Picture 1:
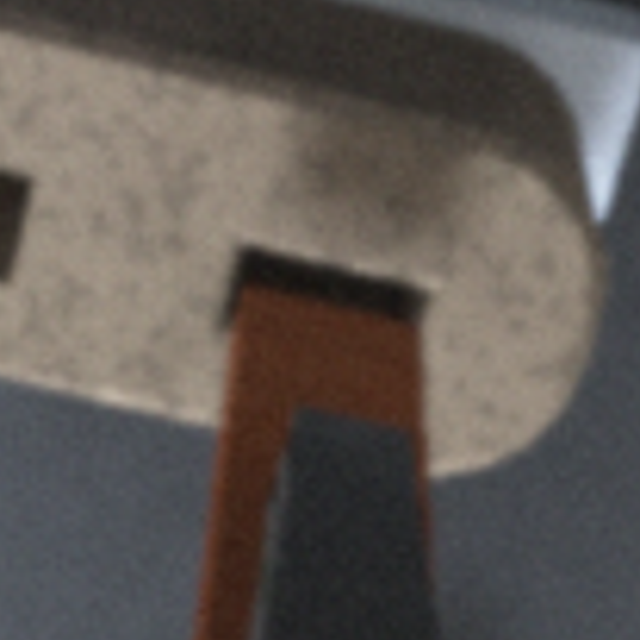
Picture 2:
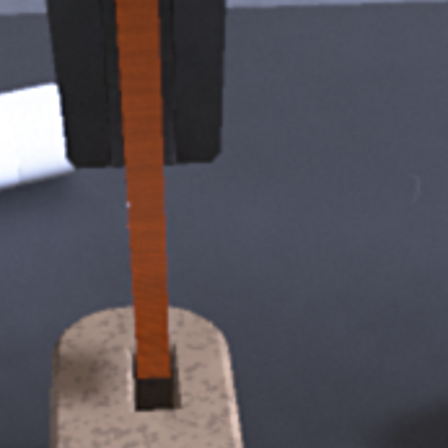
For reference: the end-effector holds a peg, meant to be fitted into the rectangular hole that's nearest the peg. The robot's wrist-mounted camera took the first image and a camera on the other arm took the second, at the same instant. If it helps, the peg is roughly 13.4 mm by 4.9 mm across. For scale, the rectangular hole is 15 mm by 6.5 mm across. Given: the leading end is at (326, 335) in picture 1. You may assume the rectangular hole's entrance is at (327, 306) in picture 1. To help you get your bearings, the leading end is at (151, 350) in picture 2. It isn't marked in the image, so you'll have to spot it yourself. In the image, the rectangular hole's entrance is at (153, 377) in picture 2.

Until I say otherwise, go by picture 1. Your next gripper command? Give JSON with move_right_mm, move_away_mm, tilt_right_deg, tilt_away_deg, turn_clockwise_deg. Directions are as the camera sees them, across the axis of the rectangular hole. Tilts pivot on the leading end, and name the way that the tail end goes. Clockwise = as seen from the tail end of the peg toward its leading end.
{"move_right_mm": 0.0, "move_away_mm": 0.0, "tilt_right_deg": 0, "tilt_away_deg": 0, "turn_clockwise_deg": 0}
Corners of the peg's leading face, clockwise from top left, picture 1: (245, 284), (422, 327), (405, 386), (229, 343)
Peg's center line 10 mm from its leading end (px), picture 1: (323, 394)
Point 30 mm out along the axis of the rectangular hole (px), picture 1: (319, 494)
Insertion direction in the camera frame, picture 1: [0.00, -0.37, 0.93]
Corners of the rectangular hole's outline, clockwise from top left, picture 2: (131, 349), (171, 347), (176, 406), (134, 408)
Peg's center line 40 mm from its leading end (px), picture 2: (140, 96)
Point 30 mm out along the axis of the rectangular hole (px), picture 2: (145, 203)
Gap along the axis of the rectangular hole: 5.2 mm
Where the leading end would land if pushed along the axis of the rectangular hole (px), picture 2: (153, 377)
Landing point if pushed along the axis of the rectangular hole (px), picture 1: (327, 306)
